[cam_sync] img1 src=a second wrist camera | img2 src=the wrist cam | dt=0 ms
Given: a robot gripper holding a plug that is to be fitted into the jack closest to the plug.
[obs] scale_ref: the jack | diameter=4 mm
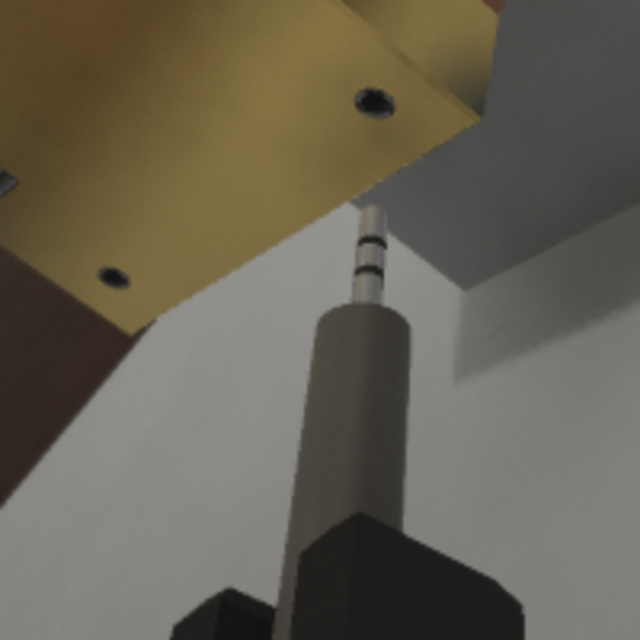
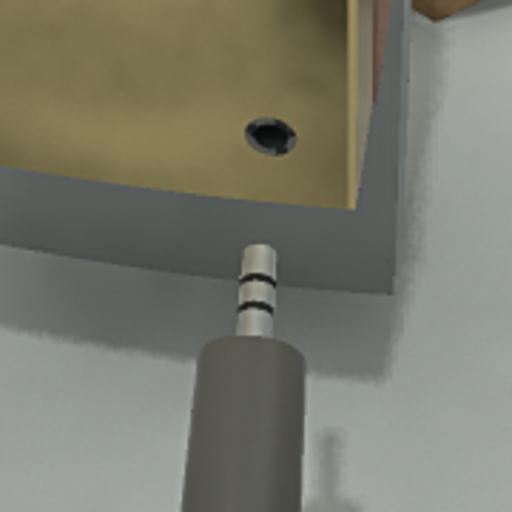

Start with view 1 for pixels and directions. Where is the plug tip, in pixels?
(374, 211)

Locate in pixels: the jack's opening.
(374, 103)

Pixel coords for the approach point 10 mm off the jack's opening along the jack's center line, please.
(356, 168)

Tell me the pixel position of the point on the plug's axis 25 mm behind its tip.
(352, 454)

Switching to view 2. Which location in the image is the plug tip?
(260, 250)

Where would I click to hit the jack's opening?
(270, 136)

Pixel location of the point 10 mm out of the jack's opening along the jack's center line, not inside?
(254, 198)

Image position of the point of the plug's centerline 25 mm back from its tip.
(244, 460)

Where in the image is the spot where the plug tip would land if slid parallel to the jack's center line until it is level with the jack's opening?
(282, 159)

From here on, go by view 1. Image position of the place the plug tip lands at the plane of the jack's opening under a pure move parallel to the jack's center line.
(399, 114)

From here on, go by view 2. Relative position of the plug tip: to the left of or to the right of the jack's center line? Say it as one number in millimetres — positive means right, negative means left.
1.9

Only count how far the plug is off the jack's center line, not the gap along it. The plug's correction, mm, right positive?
-1.9 mm

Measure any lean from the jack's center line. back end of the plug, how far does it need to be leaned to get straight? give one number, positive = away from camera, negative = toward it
-4.5°

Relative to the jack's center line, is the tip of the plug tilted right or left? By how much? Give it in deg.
Left, 7.3°

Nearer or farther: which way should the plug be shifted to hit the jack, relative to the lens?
Nearer

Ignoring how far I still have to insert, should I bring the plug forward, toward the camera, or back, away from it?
I should bring it forward.
